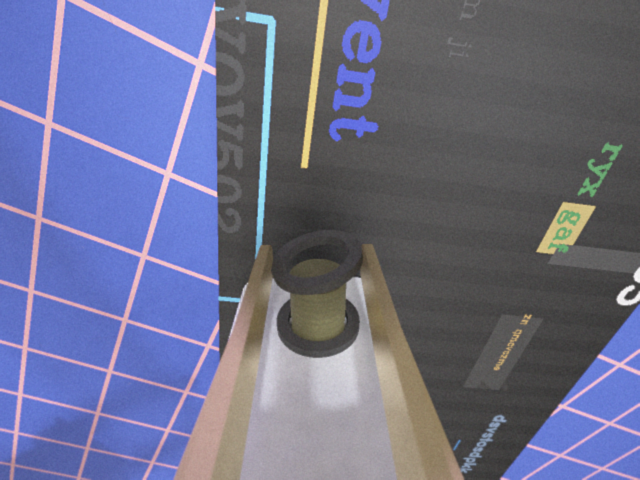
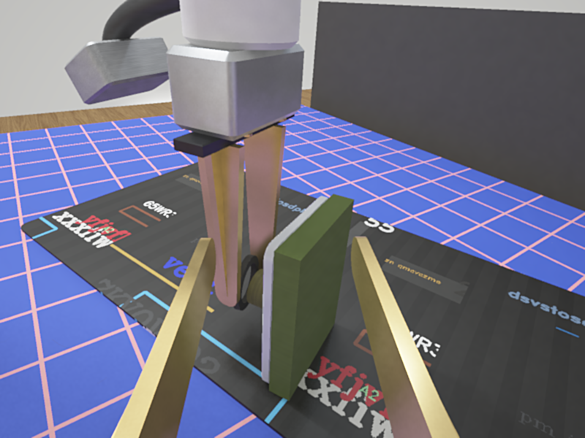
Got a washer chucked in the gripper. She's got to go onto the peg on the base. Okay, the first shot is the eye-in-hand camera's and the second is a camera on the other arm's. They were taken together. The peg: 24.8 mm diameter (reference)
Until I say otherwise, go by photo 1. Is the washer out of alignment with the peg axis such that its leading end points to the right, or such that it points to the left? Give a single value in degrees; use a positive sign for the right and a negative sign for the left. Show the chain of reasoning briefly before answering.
Leading end at (317, 263)
10 mm back along its center line: (312, 244)
If it were straight, that would be at (317, 243)
The difference has a component of 5.4 px to the left
At about 2.46 px/mm, that's 5.4 / 2.46 = 2.2 mm
Its back end leans asin(2.2 / 10) = 13° that way, so its leading end points to the right
Answer: 13
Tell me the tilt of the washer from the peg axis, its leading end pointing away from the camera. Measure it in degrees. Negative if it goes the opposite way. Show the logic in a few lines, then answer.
If it were straight, the washer would be seen about 55° from end-on
It's seen about 55° from end-on
Its back end leans 55 - 55 = 0°
Answer: 0
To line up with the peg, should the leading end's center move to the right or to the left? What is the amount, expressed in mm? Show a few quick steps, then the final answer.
Leading end at (317, 263), peg at (317, 275)
Gap along the axis ≈ 6.1 mm
Pushed straight on, it lands at (317, 275)
Its miss has a component of 0.1 px to the right
Scale that way ≈ 2.33 px/mm
Offset = 0.1 / 2.33 = 0.0 mm
Answer: 0.0 mm
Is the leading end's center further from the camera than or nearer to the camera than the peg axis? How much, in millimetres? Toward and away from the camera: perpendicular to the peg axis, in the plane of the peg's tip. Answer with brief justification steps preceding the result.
Photo 1: leading end at (317, 263), peg at (317, 275)
Photo 2: leading end at (249, 282), peg at (256, 286)
Let g be the gap along the axis, d the offset away from photo 1's camera, and s the offset to the right in photo 1
s ≈ 0.0 mm
In photo 1 it looks 4.9 mm out along the axis: 0.8 g + 0.61 d = 4.9
In photo 2 it looks 5.5 mm out along the axis: 0.91 g - 0.29 d - 0.28 s = 5.5
Solving: g = 6.1 mm, d = 0.1 mm
Answer: 0.1 mm further
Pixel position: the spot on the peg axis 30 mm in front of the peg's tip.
(317, 212)
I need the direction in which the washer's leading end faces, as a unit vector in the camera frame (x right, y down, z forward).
[0.22, 0.84, 0.50]
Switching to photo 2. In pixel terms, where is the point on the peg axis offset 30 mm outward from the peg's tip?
(221, 271)
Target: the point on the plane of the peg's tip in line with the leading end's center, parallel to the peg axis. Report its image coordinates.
(256, 286)
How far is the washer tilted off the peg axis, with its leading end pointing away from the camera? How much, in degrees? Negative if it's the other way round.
10
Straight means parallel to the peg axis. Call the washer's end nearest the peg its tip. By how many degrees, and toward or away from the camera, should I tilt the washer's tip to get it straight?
10 degrees, toward the camera.
